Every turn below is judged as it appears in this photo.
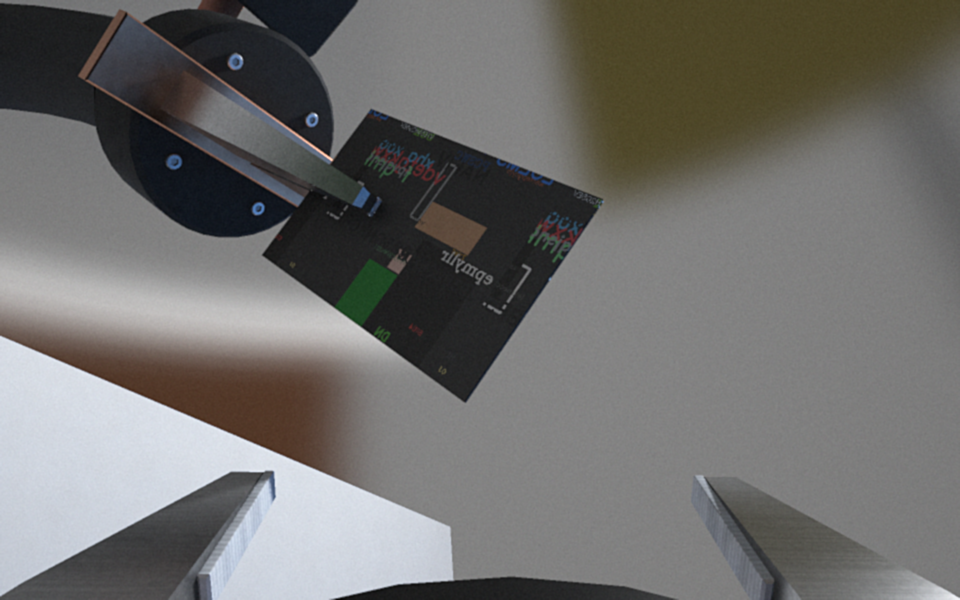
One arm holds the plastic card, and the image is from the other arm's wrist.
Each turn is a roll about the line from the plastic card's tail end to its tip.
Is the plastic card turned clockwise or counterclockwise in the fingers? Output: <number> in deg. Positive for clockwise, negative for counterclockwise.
7
